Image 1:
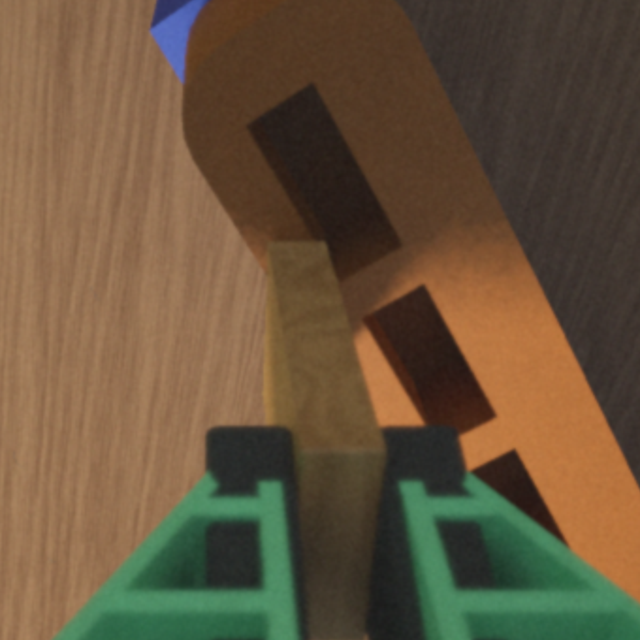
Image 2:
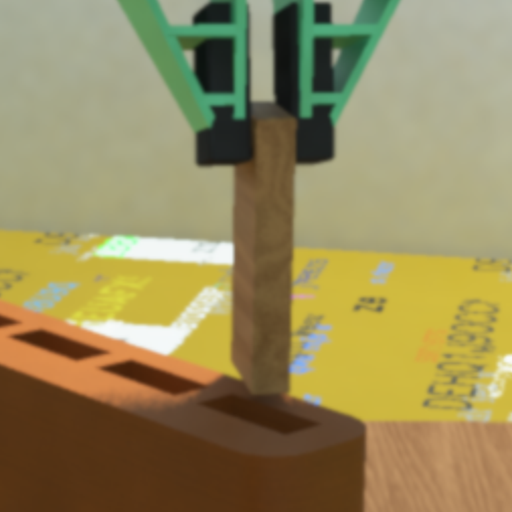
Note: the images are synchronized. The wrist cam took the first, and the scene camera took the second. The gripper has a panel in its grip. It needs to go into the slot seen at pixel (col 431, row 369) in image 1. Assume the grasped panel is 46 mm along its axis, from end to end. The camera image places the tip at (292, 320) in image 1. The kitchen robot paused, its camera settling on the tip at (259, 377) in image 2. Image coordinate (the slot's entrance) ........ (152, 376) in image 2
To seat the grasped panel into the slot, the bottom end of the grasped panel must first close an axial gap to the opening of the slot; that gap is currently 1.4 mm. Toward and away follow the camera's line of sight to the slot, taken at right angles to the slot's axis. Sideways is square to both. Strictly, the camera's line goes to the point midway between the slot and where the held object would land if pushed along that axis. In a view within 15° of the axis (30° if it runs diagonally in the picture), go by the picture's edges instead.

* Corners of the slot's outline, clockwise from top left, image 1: (361, 318), (424, 283), (498, 416), (438, 447)
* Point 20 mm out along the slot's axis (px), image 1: (466, 453)
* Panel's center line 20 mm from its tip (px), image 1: (307, 401)
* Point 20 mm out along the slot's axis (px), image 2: (152, 264)
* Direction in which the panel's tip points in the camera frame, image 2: [-0.01, 0.97, 0.25]
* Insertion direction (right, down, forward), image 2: [-0.01, 0.97, 0.25]
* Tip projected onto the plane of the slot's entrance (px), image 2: (259, 385)
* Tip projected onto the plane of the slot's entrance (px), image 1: (291, 316)
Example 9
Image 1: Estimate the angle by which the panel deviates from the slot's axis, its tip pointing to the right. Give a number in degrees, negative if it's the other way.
0
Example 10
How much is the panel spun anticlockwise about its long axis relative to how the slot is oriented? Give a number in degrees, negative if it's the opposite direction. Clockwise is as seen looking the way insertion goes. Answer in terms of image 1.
-33
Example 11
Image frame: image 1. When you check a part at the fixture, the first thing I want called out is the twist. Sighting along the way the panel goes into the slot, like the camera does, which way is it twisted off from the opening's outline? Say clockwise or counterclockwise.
clockwise
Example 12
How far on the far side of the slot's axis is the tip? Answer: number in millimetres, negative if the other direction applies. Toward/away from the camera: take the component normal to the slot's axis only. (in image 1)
-13
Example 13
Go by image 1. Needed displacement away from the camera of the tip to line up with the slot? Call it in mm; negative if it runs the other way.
13
